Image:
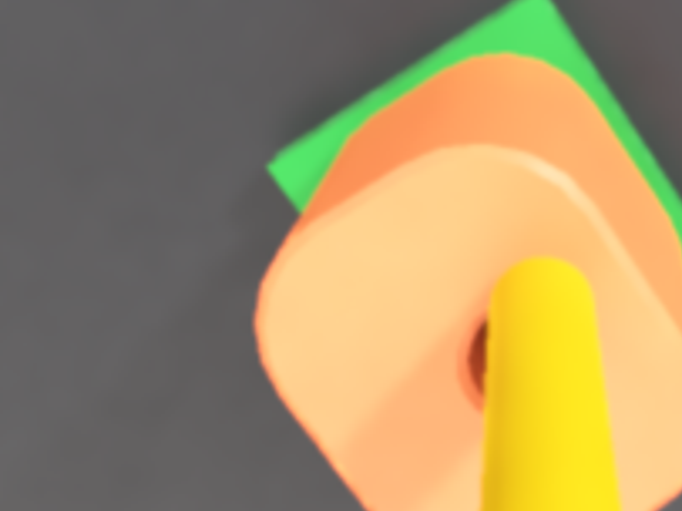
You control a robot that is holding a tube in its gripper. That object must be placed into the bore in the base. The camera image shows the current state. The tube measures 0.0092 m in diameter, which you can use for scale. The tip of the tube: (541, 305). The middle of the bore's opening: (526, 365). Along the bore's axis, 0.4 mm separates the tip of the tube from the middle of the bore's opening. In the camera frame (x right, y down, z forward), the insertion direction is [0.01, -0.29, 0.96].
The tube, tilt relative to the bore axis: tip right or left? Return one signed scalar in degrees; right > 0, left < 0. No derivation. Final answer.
-2
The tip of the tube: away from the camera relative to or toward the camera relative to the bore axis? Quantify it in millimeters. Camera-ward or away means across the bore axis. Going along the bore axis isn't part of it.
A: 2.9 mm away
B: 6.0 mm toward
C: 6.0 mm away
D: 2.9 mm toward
B
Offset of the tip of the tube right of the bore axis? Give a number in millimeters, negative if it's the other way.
+0.9
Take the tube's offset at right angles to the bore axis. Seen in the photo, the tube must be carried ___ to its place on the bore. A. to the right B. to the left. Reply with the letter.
B
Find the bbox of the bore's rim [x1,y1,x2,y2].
[466, 309, 586, 419]
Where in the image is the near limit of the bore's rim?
(531, 309)
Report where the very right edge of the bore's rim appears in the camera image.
(586, 370)
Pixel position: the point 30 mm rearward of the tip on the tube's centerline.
(548, 471)
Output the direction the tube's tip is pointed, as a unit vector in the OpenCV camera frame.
[-0.03, -0.30, 0.95]
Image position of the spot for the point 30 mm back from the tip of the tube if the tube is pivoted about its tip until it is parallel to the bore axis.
(530, 466)
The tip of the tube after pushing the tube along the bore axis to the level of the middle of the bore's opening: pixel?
(542, 304)
